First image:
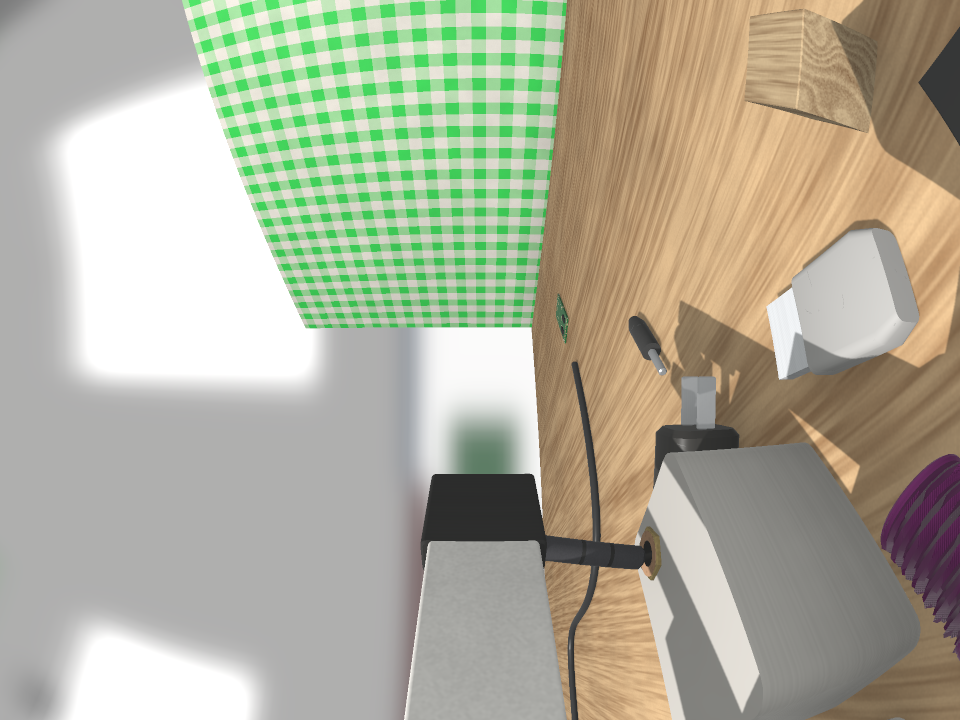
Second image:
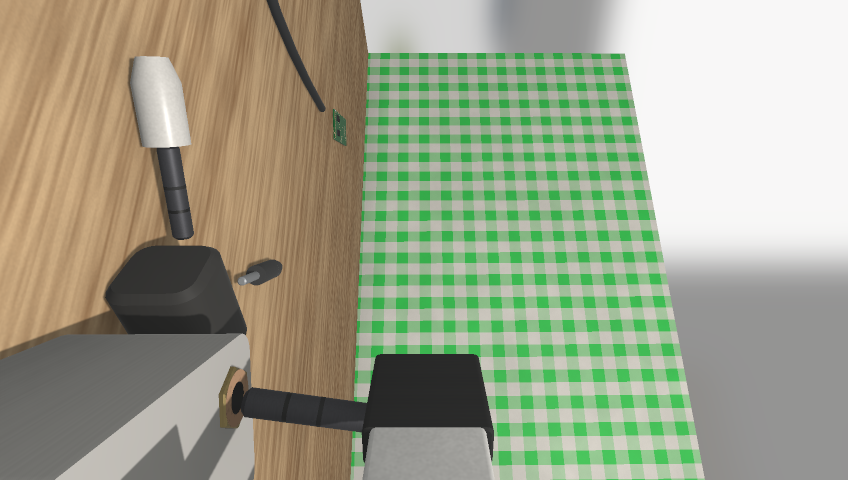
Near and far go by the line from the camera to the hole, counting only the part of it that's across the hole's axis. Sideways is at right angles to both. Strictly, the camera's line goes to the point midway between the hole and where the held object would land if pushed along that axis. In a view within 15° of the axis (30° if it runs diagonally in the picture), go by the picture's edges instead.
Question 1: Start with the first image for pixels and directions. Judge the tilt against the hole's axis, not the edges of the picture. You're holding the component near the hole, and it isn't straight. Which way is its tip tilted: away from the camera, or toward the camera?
away
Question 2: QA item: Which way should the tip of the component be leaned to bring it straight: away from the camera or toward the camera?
The tip should be leaned 7° toward the camera.
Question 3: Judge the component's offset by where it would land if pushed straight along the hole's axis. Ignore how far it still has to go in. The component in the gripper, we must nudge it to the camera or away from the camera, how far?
Away from the camera, 1 mm.
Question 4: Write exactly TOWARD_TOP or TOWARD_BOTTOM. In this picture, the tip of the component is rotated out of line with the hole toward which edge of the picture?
TOWARD_BOTTOM
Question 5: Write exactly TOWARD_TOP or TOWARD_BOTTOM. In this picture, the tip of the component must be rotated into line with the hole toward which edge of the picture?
TOWARD_TOP
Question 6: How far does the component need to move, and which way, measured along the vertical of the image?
1 mm toward the top
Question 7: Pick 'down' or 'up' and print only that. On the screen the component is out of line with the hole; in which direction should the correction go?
up
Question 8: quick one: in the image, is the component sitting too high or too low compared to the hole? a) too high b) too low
b
